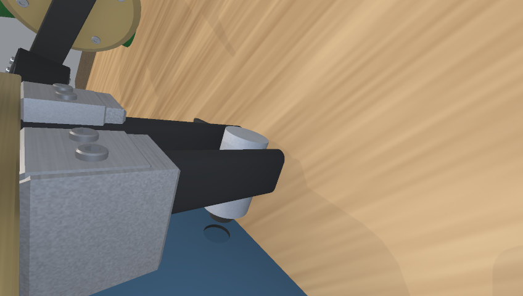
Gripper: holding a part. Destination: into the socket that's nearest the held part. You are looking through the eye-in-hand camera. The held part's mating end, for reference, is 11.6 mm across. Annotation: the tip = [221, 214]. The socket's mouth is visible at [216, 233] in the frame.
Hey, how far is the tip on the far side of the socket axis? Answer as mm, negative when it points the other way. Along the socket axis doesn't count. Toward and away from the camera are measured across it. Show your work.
Tip at [221, 214], socket at [216, 233]
Gap along the axis ≈ 8.2 mm
Pushed straight in, it lands at [216, 229]
Its miss has a component of 3.2 px further from the camera
Scale that way ≈ 1.45 px/mm
Offset = 3.2 / 1.45 = 2.2 mm
So: 2.2
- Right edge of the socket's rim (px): [229, 237]
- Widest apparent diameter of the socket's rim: 27 px
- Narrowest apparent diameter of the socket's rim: 18 px
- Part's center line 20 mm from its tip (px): [234, 175]
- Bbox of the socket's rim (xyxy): [203, 224, 230, 243]
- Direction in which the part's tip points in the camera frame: [-0.32, 0.91, 0.26]
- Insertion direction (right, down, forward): [-0.31, 0.91, 0.26]
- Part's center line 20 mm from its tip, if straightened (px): [234, 175]
